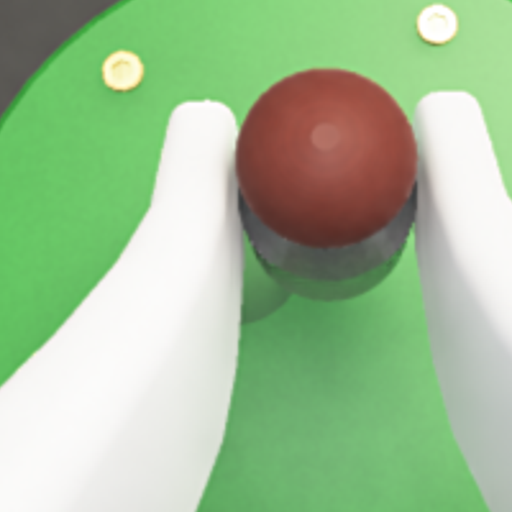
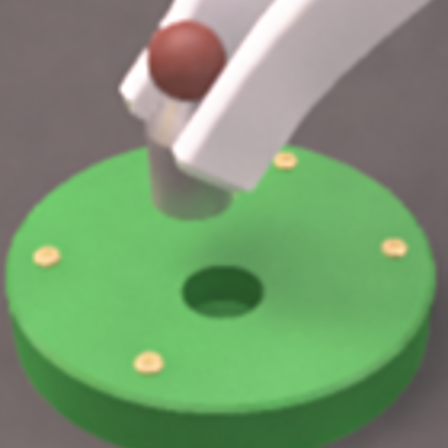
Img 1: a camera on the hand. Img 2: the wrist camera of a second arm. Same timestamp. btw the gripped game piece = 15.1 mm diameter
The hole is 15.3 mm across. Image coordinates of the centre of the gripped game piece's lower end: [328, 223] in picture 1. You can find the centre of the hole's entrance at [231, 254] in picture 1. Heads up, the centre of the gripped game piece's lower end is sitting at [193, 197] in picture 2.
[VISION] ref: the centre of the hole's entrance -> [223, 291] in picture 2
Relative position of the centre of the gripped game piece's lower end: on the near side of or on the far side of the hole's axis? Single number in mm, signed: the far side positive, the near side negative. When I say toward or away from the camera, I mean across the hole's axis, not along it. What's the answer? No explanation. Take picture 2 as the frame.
8.9

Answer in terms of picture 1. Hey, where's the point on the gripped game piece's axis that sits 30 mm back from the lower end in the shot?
[325, 152]

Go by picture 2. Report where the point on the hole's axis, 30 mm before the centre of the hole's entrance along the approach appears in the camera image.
[221, 155]

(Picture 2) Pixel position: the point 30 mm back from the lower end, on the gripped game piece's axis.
[186, 51]

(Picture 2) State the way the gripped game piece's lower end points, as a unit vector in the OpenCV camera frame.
[-0.05, 0.73, 0.68]

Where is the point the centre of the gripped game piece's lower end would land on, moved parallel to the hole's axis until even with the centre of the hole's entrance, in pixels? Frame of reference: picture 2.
[194, 261]

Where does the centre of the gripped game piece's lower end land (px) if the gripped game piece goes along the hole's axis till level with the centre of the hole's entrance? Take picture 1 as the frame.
[328, 246]
